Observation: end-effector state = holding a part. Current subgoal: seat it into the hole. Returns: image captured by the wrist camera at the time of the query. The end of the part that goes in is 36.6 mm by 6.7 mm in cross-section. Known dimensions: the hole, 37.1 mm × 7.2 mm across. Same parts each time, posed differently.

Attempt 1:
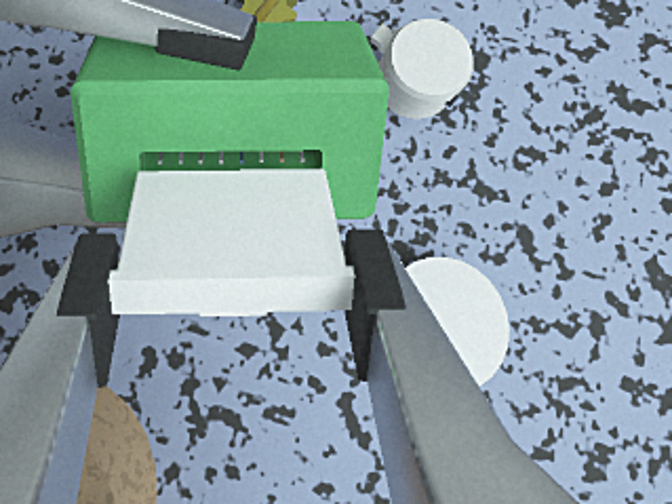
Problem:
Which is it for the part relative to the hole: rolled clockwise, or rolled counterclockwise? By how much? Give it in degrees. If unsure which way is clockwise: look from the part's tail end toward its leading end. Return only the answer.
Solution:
0 degrees
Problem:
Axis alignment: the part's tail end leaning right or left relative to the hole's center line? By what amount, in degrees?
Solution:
0 degrees
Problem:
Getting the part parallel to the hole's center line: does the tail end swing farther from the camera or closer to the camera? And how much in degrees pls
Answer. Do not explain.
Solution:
0 degrees
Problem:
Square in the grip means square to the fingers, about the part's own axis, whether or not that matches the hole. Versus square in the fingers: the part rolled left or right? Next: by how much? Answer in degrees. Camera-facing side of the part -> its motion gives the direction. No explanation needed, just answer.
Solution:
0 degrees

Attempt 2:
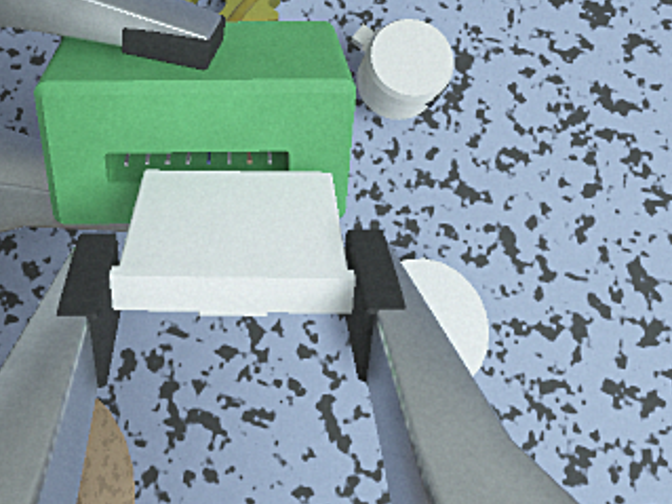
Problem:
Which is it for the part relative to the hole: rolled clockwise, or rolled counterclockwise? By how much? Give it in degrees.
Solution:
0 degrees
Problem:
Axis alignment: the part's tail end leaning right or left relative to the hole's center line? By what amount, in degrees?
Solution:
left, 3 degrees
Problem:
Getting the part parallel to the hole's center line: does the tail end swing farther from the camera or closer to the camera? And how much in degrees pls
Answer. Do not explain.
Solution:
farther, 1 degree
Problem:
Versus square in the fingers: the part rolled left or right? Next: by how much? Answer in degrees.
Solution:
0 degrees

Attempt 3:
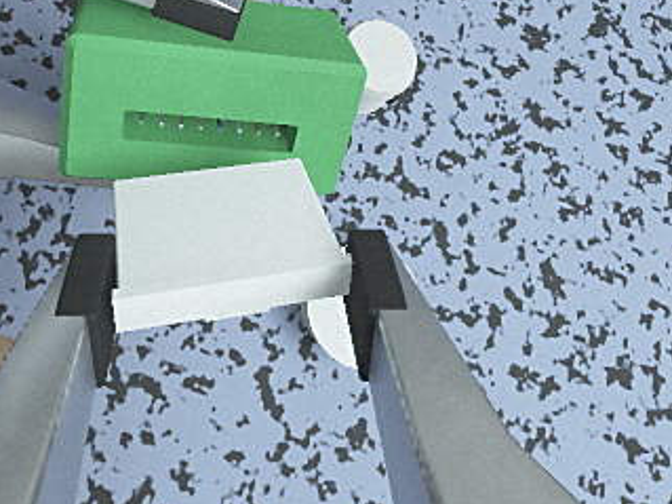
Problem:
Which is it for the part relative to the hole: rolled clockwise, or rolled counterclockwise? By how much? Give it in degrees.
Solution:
counterclockwise, 10 degrees
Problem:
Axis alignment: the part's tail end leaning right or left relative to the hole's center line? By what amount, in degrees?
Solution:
right, 6 degrees
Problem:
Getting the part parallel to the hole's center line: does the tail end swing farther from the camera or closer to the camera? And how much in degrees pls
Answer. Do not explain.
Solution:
closer, 1 degree
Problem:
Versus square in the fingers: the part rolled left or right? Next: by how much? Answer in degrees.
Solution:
0 degrees

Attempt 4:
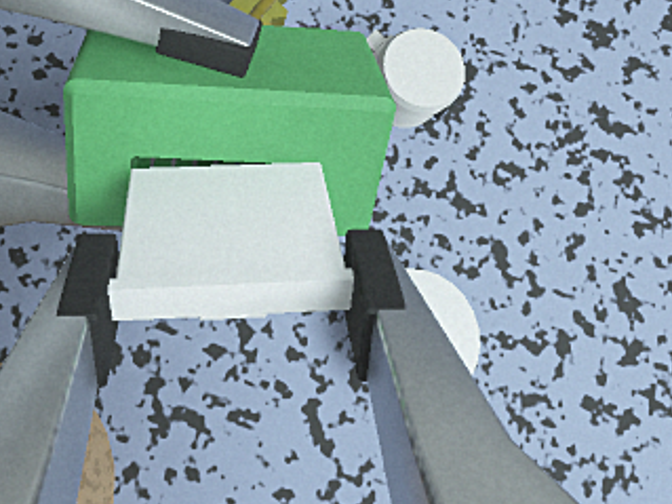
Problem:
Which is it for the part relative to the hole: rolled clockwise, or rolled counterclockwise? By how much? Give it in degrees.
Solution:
counterclockwise, 5 degrees
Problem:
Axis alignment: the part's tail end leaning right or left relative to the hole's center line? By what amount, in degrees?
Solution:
right, 1 degree
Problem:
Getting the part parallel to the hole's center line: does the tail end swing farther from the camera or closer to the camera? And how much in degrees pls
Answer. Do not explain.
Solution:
closer, 3 degrees
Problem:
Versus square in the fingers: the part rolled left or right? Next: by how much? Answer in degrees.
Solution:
0 degrees

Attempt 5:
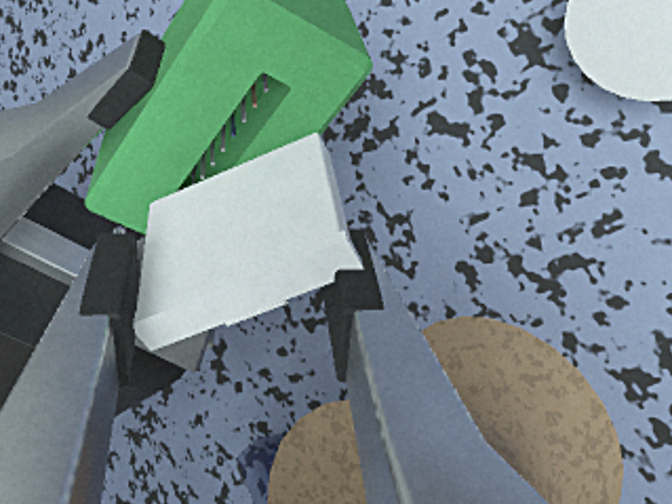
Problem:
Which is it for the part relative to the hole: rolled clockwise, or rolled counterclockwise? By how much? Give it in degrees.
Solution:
clockwise, 31 degrees
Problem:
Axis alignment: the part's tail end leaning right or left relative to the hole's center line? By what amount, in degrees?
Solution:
0 degrees
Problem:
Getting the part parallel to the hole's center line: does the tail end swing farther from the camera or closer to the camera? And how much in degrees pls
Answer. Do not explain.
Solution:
closer, 2 degrees
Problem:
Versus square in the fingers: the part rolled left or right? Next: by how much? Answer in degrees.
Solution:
left, 27 degrees

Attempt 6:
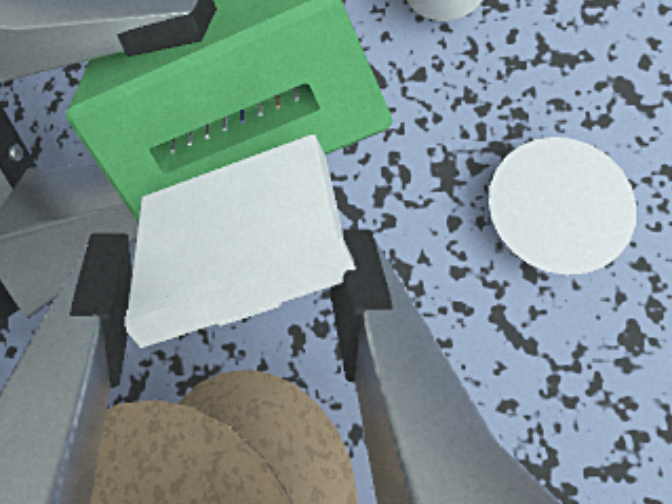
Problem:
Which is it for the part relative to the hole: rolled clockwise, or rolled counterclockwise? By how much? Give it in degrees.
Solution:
clockwise, 2 degrees
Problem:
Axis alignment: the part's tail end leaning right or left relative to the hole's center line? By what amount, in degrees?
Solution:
right, 1 degree
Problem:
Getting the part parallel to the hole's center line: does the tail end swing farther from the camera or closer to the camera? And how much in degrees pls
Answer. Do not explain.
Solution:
closer, 6 degrees
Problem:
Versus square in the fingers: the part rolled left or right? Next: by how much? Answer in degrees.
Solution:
left, 24 degrees

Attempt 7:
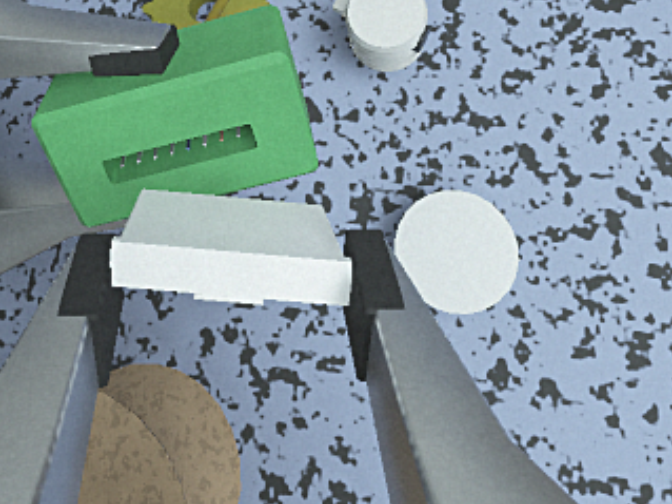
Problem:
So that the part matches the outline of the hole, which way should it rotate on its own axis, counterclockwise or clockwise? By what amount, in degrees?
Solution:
counterclockwise, 22 degrees
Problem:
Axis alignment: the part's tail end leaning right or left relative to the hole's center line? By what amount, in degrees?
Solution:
left, 1 degree
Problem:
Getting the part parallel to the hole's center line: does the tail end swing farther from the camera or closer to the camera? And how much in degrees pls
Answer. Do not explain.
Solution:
farther, 20 degrees
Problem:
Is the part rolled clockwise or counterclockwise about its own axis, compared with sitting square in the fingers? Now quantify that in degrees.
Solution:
clockwise, 6 degrees

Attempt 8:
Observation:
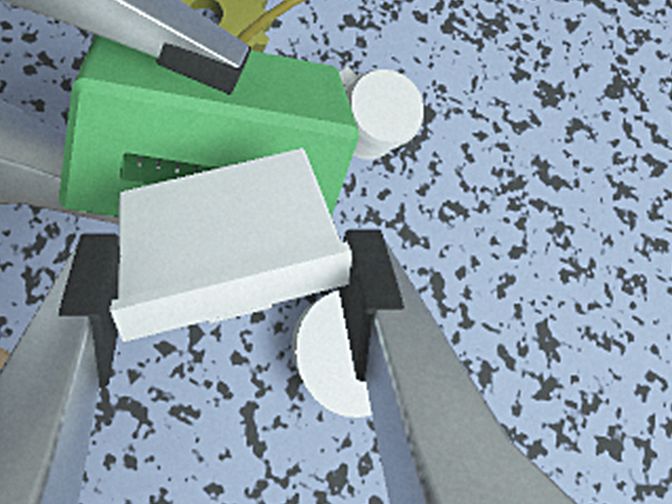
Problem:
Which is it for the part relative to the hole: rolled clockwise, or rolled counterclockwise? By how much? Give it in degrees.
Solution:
counterclockwise, 23 degrees
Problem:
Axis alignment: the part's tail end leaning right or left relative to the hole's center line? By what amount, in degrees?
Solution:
right, 8 degrees
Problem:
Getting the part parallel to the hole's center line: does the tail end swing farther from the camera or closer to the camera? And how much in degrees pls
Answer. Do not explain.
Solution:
closer, 1 degree
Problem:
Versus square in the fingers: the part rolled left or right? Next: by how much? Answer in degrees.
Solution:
left, 10 degrees
